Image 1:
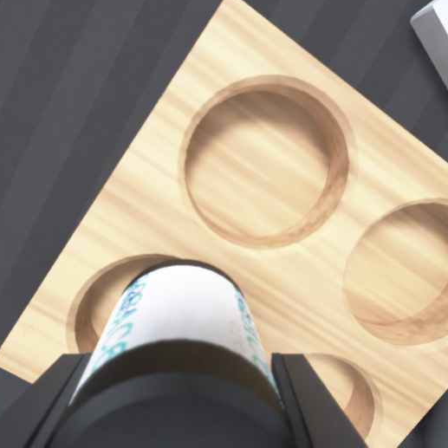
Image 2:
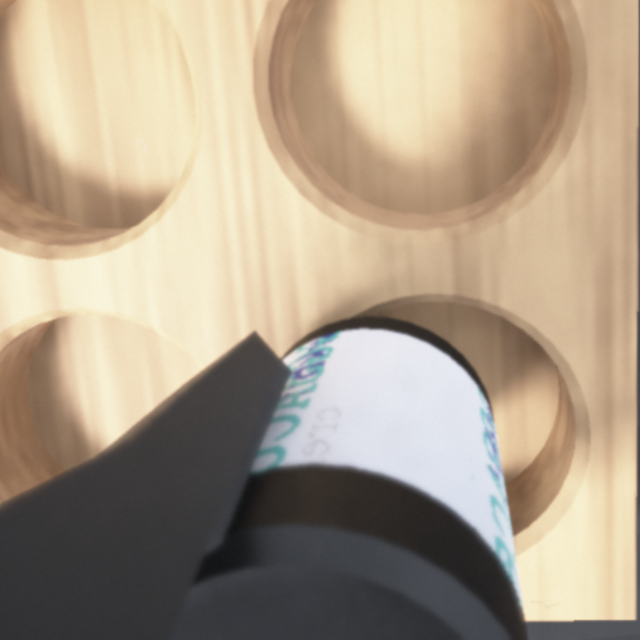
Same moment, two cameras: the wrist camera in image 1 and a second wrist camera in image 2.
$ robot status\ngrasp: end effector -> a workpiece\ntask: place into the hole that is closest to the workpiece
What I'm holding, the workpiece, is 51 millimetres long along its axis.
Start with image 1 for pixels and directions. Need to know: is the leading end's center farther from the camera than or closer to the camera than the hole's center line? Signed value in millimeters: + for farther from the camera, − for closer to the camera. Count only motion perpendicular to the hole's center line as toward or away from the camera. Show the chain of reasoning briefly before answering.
Image 1: leading end at [182, 319], hole at [153, 334]
Image 2: leading end at [376, 422], hole at [436, 439]
Let g be the gap along the axis, d the offset away from image 1's camera, and s the offset to the right in image 1
s ≈ 8.4 mm
In image 1 it looks -5.7 mm out along the axis: 0.56 g + 0.83 d - 0.06 s = -5.7
In image 2 it looks -2.5 mm out along the axis: 0.53 g - 0.41 d - 0.74 s = -2.5
Solving: g = 1.4 mm, d = -7.2 mm
Answer: -7.2
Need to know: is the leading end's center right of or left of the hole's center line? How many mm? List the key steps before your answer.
Leading end at [182, 319], hole at [153, 334]
Gap along the axis ≈ 1.4 mm
Pushed straight in, it lands at [183, 316]
Its miss has a component of 27.1 px right
Scale that way ≈ 3.22 px/mm
Offset = 27.1 / 3.22 = 8.4 mm
Answer: right, 8.4 mm
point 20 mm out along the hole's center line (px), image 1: [143, 382]
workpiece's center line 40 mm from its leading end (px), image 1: [176, 435]
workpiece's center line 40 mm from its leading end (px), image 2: [331, 634]
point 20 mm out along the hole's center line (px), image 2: [436, 521]
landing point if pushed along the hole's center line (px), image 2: [377, 418]
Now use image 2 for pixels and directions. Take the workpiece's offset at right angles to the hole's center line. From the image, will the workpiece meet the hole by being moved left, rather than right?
No
